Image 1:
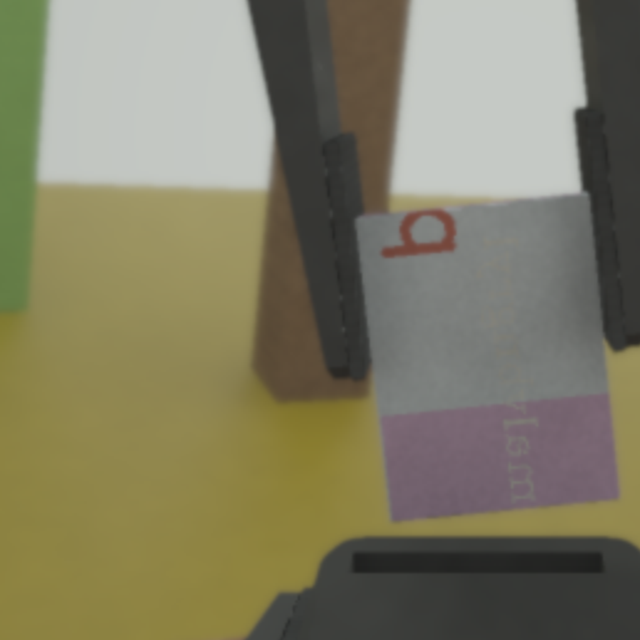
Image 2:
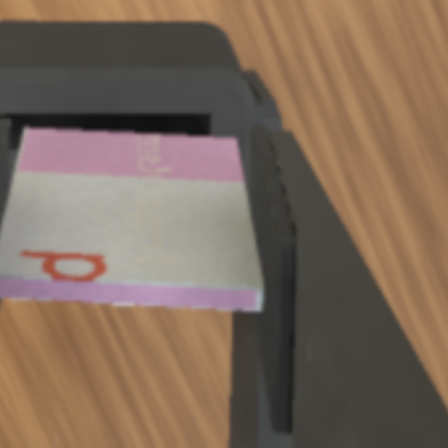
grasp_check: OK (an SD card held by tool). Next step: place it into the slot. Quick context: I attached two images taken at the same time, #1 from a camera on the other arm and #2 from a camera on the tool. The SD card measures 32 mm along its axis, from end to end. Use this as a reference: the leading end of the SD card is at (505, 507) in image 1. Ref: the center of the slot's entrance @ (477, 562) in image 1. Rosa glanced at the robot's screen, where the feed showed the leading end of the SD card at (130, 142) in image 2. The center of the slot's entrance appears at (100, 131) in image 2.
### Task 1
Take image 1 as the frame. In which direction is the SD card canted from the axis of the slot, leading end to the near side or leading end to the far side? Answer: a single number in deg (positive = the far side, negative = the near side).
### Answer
-3.9
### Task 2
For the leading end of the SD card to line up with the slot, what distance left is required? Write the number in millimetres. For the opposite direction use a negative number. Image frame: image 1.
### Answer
2.9
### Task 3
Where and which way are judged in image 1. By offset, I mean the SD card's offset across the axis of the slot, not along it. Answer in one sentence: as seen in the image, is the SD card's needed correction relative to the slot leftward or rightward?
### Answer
Its needed correction is leftward.
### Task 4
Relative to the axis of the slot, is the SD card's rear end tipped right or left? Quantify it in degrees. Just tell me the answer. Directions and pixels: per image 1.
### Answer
left, 6.2 degrees
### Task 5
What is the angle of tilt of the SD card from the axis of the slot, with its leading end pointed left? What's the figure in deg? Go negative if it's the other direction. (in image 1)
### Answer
-6.2
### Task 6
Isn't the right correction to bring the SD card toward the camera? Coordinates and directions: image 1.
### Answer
Yes
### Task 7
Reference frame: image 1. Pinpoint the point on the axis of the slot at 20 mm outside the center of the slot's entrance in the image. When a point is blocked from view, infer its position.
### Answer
(477, 376)
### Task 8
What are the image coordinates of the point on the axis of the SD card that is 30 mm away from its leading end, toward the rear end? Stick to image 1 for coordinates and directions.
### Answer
(474, 223)
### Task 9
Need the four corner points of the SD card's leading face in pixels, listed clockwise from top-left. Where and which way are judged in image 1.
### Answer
(392, 515), (618, 492), (620, 500), (390, 523)
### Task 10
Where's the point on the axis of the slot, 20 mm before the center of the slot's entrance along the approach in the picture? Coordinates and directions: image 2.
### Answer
(114, 224)
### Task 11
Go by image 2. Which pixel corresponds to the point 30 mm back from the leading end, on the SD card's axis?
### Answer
(126, 281)
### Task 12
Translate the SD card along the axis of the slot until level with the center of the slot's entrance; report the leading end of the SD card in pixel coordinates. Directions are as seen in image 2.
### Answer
(125, 120)
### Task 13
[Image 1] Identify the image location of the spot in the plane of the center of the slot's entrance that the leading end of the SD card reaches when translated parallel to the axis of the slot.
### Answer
(505, 556)
